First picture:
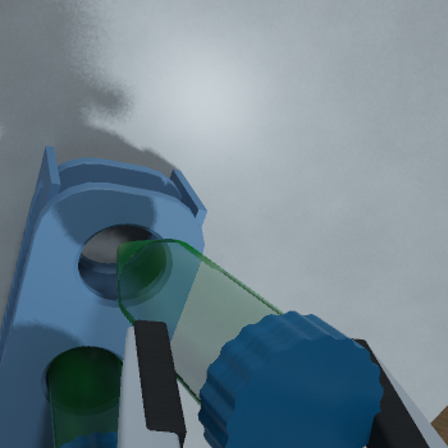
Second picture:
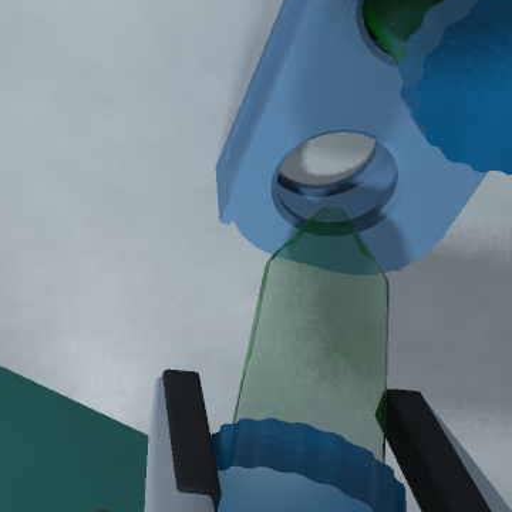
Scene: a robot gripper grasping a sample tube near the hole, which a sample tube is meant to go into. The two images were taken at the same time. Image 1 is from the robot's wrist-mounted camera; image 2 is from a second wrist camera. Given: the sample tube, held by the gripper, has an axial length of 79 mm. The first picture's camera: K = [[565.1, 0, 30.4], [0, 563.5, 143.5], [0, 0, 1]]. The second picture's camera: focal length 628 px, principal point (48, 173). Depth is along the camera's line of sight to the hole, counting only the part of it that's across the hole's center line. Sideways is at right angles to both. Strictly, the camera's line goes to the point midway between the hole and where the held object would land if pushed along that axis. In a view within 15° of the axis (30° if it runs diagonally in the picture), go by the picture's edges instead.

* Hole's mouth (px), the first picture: (123, 267)
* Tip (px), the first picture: (126, 251)
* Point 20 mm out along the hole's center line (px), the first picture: (136, 306)
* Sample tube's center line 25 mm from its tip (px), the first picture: (164, 286)
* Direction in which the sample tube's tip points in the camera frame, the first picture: [-0.25, -0.20, 0.95]
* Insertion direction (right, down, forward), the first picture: [-0.03, -0.37, 0.93]
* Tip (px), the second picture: (332, 214)
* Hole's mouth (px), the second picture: (337, 185)
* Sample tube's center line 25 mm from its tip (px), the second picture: (323, 287)
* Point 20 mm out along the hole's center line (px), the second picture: (354, 232)
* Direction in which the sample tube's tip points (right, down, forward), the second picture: [0.39, -0.62, 0.69]
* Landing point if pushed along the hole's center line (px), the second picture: (330, 209)
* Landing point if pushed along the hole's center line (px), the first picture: (124, 247)

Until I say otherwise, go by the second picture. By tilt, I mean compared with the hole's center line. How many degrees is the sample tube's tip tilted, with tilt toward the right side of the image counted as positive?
16°

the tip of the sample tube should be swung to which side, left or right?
left

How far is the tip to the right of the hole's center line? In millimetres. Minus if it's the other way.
-3.4

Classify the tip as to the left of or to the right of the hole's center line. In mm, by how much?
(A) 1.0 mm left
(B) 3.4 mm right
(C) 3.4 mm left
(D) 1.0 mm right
C

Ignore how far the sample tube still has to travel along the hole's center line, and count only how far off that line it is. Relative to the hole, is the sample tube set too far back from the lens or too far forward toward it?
Too far back from the lens, 6.5 mm.

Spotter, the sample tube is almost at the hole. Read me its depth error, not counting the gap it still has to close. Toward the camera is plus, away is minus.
-6.5 mm

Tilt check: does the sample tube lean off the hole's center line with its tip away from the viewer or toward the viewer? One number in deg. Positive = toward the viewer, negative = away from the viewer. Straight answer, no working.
3

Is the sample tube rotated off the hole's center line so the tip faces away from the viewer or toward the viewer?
Toward

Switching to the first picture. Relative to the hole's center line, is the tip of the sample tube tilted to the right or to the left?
Left

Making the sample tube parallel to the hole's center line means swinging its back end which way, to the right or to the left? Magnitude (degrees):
15 degrees left
